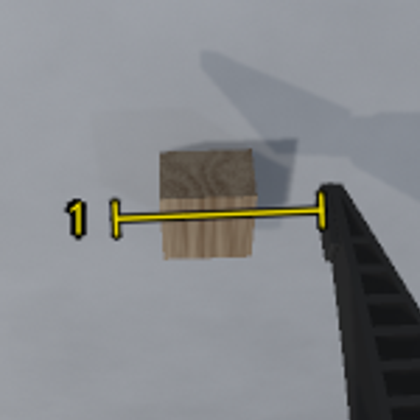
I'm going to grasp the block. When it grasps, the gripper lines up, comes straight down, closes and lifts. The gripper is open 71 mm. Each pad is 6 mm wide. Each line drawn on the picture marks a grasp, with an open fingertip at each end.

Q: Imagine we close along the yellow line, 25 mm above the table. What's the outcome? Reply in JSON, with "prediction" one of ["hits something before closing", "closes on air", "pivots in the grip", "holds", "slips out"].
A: {"prediction": "closes on air"}
